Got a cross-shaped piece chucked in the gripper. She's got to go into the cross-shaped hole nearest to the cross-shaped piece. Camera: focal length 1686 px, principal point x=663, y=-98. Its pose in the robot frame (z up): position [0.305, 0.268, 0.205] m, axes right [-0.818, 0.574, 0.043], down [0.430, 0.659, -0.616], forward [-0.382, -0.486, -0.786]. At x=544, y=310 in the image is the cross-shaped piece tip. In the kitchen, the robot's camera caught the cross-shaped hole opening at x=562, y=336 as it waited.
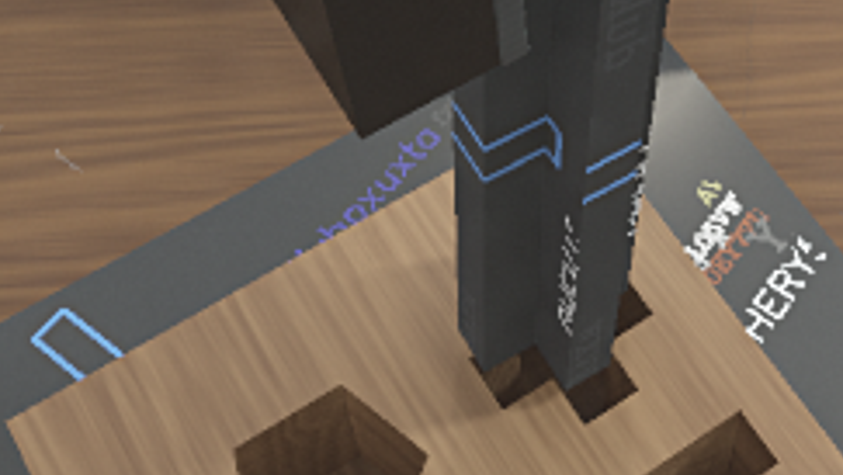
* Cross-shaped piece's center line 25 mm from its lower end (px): x=550, y=197
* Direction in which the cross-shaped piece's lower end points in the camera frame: [-0.08, 0.63, 0.77]
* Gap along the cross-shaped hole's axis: 2.0 mm
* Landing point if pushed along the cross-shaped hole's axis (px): x=544, y=318
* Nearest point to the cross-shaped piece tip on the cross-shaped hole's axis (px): x=562, y=328
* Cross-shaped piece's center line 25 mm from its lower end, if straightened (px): x=540, y=202
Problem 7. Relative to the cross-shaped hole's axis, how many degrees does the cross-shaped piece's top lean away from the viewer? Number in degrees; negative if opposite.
1.2
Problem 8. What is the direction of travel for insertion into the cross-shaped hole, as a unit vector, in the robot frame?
[0.00, 0.00, -1.00]
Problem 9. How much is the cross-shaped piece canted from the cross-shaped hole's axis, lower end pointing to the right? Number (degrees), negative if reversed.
-2.3
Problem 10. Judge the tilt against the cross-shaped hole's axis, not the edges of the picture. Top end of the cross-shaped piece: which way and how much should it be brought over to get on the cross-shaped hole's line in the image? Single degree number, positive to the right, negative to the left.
-2.3°
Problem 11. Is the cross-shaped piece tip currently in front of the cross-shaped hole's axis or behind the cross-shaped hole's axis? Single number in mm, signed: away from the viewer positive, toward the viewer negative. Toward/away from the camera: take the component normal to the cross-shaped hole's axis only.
2.2
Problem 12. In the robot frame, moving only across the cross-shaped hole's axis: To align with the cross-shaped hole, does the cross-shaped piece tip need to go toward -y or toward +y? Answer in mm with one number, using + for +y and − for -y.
2.9
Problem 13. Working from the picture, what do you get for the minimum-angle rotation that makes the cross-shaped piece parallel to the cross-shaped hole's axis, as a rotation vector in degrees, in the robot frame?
[0, 3, 0]
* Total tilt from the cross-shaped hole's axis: 2.6°
